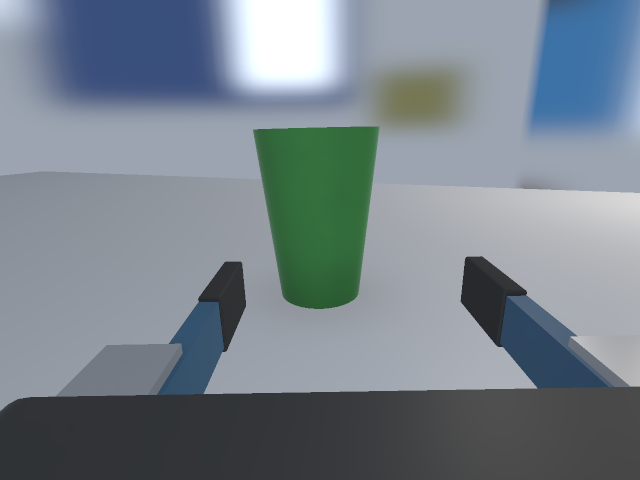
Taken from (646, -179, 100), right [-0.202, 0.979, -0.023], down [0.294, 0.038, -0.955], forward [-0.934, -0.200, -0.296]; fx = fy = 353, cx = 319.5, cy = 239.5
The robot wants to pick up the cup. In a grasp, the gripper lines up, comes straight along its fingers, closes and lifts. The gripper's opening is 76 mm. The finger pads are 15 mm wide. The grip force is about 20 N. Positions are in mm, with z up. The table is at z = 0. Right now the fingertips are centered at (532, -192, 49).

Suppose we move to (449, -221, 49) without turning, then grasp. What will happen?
It's held firmly, and lifts cleanly.

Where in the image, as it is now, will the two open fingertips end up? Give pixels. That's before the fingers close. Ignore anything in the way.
(255, 221) and (384, 218)

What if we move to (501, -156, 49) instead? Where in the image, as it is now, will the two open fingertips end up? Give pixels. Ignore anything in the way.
(355, 258) and (541, 255)

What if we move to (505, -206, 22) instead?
(244, 313) and (413, 309)
